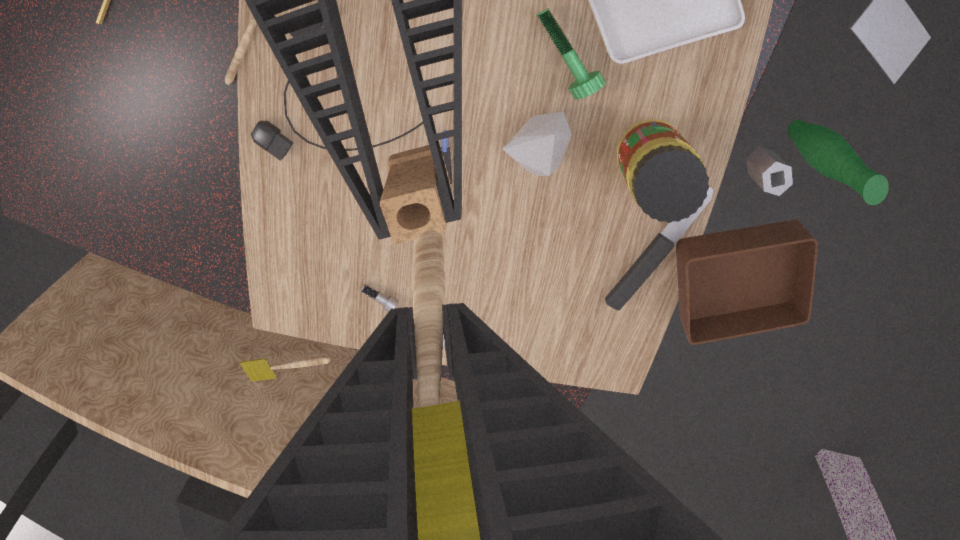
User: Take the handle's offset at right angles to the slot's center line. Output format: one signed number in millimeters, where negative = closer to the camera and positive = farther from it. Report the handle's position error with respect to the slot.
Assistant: 1.9
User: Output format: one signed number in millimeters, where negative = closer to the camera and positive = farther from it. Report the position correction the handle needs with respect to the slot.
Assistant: -1.9
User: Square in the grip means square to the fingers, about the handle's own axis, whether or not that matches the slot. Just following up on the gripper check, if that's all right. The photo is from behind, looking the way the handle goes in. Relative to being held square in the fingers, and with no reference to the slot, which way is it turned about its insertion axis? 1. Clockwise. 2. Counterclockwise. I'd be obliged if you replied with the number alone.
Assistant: 2
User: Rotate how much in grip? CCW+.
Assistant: -9°
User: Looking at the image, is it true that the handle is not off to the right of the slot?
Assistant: No
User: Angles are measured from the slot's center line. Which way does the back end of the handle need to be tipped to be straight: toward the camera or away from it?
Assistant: The back end needs to be tipped away from the camera.
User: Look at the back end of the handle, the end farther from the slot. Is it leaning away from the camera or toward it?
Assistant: Toward it
